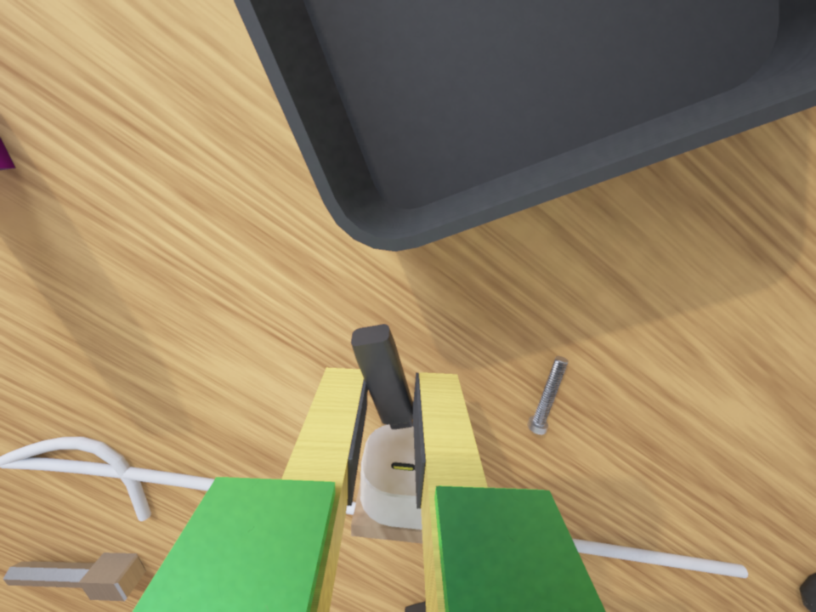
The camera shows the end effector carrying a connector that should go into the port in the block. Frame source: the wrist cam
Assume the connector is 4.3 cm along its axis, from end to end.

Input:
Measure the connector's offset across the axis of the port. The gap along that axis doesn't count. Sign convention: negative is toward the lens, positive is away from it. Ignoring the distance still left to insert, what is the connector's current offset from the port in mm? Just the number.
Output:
3.1

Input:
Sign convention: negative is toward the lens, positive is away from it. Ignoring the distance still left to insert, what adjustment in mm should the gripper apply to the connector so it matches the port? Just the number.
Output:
-3.1

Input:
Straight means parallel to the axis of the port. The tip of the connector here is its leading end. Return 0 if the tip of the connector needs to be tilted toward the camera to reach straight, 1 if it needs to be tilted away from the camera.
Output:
0

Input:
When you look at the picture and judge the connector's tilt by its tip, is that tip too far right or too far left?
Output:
The tip is too far right.

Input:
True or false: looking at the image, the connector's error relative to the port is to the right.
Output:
False

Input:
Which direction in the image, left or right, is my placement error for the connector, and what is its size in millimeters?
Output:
Left, 1.5 mm

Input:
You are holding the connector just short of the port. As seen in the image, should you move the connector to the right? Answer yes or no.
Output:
Yes
